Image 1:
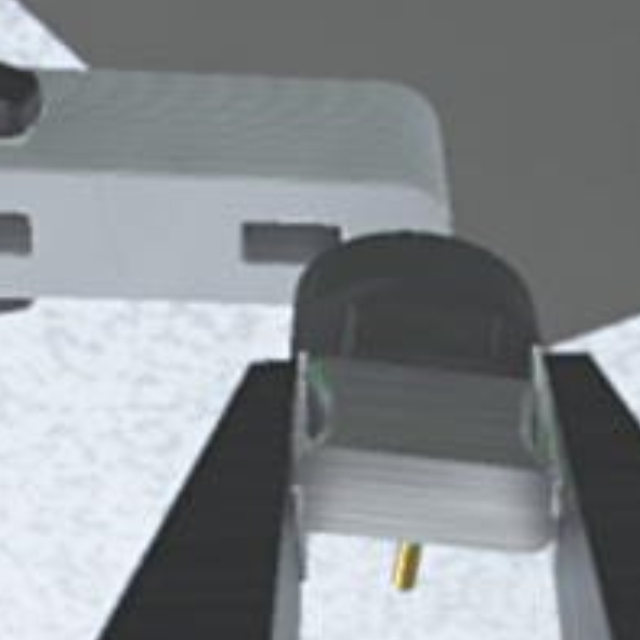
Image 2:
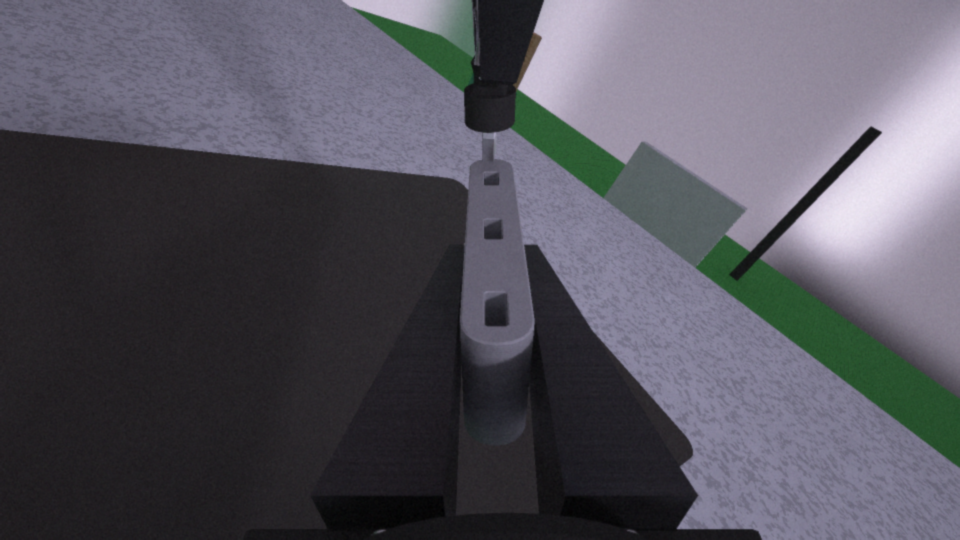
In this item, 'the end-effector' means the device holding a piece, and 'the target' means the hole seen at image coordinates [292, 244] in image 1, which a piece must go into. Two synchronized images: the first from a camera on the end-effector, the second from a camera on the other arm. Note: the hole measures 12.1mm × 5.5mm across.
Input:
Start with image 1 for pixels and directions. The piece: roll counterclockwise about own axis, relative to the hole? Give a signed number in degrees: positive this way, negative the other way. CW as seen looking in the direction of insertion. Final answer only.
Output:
-6
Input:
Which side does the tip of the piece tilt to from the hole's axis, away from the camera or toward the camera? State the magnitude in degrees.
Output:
0°
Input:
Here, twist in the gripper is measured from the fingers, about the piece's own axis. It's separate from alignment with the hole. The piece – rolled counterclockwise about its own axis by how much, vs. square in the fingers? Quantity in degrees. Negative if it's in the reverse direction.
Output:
-10
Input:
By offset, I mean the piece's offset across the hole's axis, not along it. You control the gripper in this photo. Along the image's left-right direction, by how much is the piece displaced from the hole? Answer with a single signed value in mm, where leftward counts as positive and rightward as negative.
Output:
-14.2 mm
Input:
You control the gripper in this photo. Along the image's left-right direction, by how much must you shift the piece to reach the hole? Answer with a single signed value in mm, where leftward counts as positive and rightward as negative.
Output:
+14.2 mm
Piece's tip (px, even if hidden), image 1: [411, 254]
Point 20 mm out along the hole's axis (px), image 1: [284, 323]
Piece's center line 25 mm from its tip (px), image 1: [418, 358]
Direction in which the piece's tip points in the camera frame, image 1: [-0.03, -0.52, 0.85]
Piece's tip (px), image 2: [489, 156]
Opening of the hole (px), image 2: [491, 178]
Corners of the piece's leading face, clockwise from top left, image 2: [485, 151], [495, 151], [493, 161], [482, 161]
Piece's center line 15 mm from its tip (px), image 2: [489, 117]
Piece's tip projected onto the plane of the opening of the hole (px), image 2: [489, 163]
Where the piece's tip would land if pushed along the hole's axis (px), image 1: [410, 244]
